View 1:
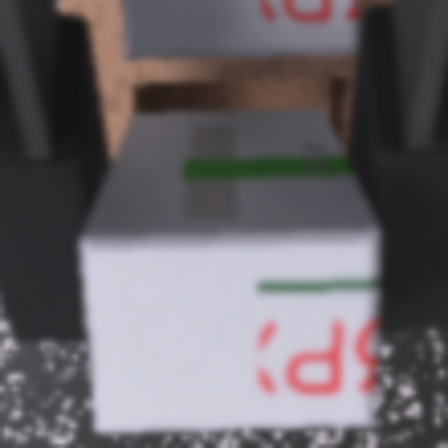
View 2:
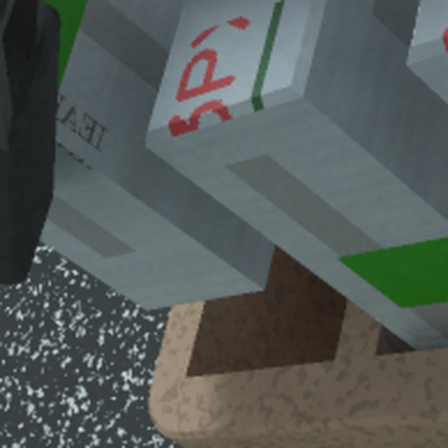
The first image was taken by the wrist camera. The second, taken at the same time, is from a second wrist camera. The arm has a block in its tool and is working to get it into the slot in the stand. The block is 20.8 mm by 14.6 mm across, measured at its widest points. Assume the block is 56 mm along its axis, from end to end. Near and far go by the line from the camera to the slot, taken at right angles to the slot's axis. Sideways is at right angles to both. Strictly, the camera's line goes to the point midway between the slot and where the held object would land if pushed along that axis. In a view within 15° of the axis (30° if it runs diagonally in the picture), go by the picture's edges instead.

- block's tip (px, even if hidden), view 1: [229, 177]
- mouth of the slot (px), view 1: [239, 161]
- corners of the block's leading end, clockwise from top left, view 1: [138, 119], [316, 114], [315, 234], [145, 239]
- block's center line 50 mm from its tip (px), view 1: [232, 314]
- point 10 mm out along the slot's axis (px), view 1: [241, 179]
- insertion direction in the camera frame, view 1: [0.00, -0.45, 0.89]
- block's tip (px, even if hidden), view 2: [232, 206]
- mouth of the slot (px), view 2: [282, 256]
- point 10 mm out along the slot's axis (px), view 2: [215, 205]
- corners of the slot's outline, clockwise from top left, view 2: [239, 168], [384, 128], [334, 360], [184, 377]
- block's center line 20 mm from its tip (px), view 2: [84, 94]
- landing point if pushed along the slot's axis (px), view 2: [282, 244]
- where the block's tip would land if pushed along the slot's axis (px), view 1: [228, 164]

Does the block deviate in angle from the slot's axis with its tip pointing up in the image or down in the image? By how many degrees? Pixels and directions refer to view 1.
0°
